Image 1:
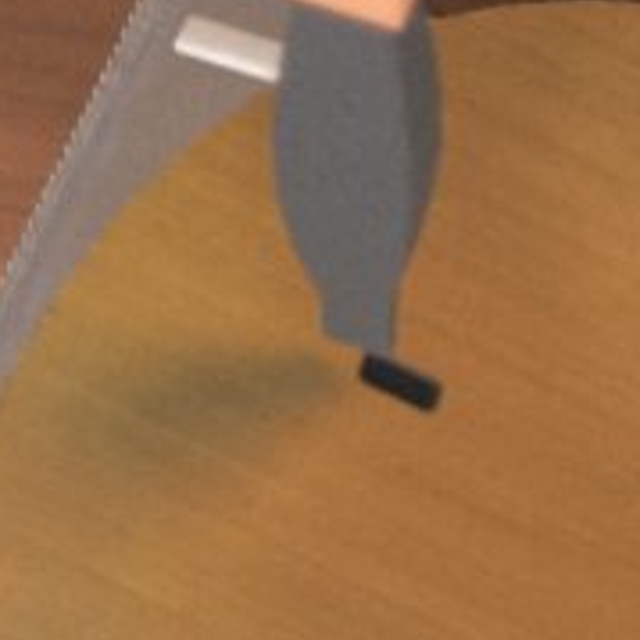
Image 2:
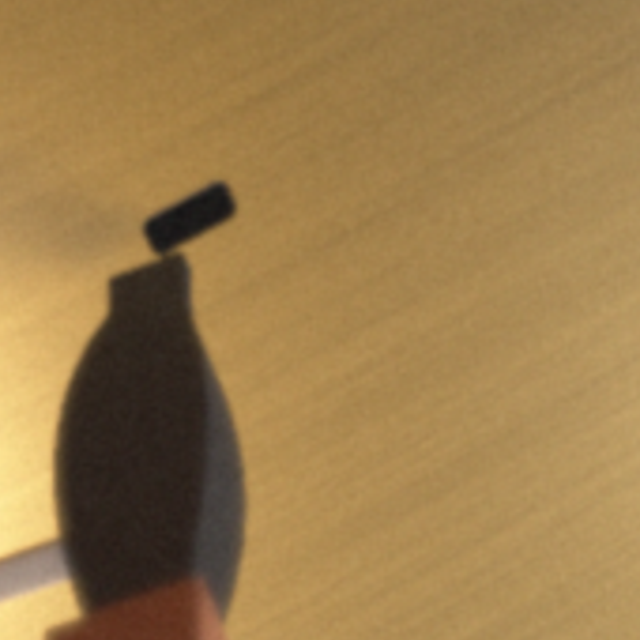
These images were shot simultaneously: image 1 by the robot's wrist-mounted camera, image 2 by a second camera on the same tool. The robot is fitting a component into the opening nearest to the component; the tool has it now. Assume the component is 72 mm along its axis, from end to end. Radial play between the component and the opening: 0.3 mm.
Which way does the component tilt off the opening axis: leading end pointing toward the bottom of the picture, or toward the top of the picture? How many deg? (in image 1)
7° down
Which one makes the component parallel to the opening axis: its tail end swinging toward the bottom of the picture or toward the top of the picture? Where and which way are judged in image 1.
down
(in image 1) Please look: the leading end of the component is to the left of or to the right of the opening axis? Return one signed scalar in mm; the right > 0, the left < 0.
-4
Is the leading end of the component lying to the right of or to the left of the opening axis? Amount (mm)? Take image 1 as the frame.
4 mm left
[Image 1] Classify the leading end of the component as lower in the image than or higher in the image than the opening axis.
higher
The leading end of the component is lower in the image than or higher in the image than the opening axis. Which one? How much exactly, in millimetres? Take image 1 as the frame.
1 mm higher
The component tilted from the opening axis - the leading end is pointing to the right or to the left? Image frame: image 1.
right
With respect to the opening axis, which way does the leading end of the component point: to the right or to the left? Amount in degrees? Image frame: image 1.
18° right
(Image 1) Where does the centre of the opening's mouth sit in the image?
(400, 381)
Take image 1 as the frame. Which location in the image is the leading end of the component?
(359, 338)
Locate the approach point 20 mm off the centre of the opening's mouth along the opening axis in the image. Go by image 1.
(517, 273)
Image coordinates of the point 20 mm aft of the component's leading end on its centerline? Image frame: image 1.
(357, 173)
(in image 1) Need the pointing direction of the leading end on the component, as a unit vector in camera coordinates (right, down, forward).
[0.02, 0.50, 0.86]
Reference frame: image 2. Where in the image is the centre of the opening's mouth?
(189, 218)
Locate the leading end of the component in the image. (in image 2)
(149, 273)
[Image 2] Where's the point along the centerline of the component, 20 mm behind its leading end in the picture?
(149, 440)
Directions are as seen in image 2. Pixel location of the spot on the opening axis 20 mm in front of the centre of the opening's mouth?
(323, 316)
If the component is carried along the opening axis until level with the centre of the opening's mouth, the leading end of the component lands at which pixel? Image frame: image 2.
(129, 256)
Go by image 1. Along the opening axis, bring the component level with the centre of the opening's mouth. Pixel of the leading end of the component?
(341, 357)
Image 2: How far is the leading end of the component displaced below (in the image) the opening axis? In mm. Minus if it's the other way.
2
